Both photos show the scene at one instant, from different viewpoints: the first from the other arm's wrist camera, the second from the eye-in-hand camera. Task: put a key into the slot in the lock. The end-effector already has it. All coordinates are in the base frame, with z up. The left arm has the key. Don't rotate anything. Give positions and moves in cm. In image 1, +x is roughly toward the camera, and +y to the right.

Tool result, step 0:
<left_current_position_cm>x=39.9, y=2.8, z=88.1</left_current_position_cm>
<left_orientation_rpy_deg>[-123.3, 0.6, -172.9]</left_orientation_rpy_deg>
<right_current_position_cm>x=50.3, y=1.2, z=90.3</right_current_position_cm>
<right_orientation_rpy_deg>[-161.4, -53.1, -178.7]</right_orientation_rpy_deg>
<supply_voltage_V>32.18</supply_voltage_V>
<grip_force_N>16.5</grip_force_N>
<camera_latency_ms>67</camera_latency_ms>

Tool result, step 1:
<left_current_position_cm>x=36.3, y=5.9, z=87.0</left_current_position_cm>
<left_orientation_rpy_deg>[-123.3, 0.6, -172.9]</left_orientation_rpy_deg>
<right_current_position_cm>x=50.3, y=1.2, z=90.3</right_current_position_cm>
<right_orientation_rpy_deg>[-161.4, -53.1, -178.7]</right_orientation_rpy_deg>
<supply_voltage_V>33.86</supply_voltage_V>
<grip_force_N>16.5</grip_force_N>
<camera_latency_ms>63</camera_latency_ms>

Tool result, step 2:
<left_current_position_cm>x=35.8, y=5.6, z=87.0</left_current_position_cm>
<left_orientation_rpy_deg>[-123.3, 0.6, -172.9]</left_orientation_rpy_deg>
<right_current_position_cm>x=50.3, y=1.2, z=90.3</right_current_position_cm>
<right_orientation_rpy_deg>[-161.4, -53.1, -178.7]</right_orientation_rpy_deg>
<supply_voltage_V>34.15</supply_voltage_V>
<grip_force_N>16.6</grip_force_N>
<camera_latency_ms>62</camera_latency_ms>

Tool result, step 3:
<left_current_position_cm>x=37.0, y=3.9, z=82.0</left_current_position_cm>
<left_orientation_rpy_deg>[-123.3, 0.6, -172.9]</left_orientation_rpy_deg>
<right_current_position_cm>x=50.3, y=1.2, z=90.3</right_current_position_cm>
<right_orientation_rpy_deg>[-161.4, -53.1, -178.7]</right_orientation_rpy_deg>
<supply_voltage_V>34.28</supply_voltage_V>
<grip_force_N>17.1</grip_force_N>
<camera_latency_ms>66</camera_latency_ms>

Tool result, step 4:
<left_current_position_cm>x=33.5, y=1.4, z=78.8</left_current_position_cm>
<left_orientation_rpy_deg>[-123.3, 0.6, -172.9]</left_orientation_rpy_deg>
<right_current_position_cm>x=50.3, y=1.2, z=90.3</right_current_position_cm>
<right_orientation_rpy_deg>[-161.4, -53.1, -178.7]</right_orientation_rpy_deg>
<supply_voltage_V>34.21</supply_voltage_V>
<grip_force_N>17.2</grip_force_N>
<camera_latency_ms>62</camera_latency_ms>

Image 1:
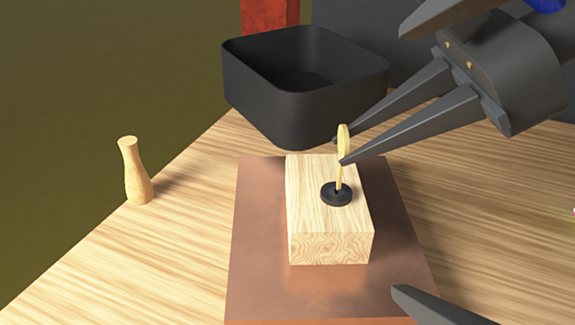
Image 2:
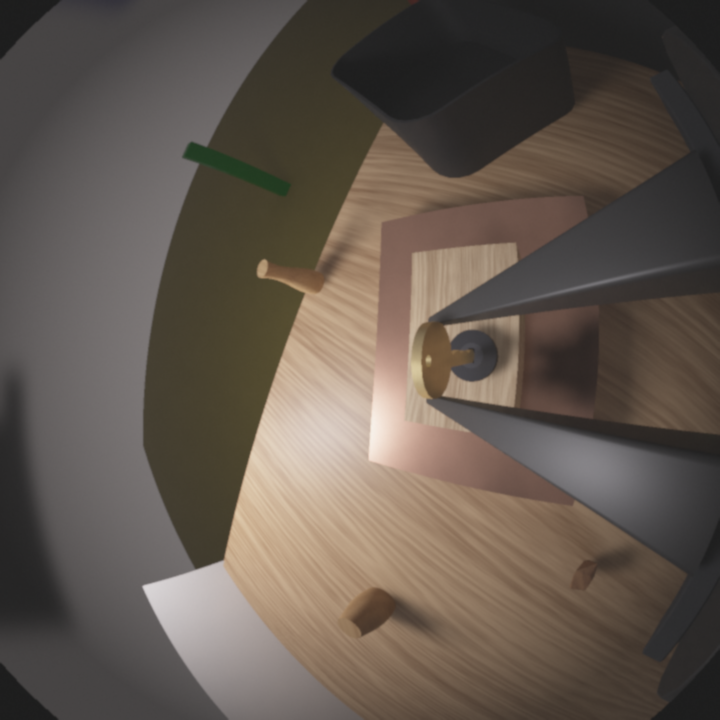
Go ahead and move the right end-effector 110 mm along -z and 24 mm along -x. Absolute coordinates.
x=47.9, y=1.2, z=79.3

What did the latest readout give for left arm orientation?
[-123.3, 0.6, -172.9]

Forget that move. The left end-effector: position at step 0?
x=39.9, y=2.8, z=88.1
